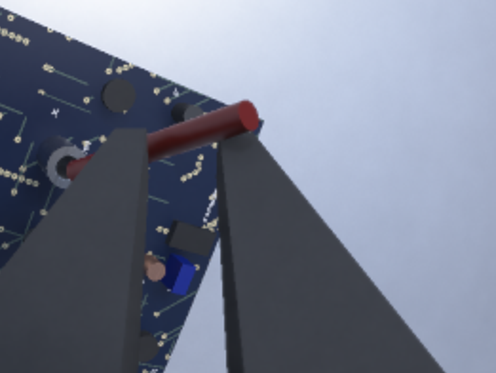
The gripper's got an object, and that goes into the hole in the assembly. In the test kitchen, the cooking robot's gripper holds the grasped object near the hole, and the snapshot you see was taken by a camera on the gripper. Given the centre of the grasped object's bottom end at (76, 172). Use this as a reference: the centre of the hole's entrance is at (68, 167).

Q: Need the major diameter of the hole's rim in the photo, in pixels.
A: 25 px

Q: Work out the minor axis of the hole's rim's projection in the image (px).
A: 24 px

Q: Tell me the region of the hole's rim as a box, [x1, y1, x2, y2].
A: [56, 155, 80, 180]

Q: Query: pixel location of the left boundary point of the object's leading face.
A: (66, 172)

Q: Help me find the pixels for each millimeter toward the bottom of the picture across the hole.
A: 5.0

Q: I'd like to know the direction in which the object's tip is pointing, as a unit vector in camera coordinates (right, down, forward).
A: [-0.70, 0.33, 0.63]

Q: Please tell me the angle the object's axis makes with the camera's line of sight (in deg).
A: 37°

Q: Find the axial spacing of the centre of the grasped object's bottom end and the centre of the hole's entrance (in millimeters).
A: 13.0 mm

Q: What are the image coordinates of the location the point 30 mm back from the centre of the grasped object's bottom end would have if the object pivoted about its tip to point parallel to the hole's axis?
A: (129, 222)

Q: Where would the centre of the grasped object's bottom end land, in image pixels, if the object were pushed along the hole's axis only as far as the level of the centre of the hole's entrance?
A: (61, 157)

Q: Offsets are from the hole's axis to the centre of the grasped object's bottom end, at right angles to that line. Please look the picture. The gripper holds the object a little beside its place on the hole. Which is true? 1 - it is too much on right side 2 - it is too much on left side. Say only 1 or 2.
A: 2

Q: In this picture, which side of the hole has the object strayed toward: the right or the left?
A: It has strayed toward the left.

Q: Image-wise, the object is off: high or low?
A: High

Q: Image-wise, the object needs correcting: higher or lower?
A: Lower

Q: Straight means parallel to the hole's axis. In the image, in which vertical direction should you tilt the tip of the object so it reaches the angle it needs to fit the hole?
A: Up

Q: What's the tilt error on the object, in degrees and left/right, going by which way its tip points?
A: 24° left

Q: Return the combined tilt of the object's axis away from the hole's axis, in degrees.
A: 32°
